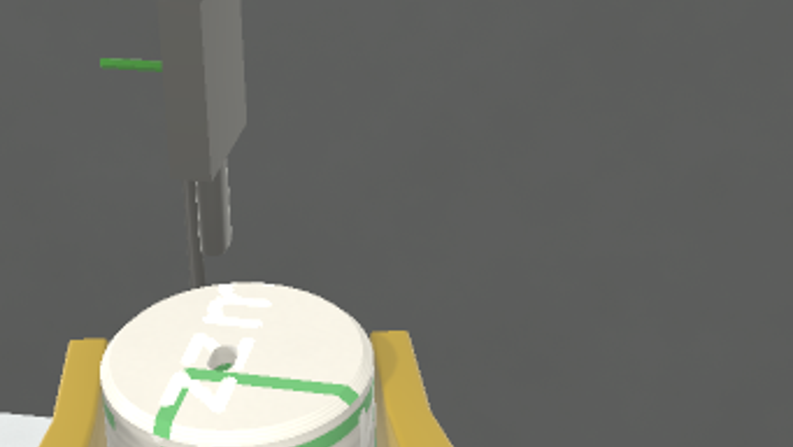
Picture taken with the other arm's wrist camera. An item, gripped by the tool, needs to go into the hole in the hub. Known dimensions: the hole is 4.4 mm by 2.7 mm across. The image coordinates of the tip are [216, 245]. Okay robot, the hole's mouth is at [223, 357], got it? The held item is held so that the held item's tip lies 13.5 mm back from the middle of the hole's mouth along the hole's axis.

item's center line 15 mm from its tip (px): [206, 99]
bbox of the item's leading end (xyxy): [200, 234, 231, 257]
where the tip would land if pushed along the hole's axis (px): [224, 368]
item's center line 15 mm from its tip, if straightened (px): [205, 99]
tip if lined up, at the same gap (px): [214, 236]

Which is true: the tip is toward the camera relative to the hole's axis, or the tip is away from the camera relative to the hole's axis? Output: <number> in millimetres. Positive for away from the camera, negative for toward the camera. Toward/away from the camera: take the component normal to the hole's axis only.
-2

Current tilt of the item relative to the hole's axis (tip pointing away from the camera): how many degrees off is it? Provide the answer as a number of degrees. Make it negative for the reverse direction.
0

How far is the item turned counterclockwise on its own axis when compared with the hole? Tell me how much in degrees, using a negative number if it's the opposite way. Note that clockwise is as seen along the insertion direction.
0

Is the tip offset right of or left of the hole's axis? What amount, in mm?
0 mm
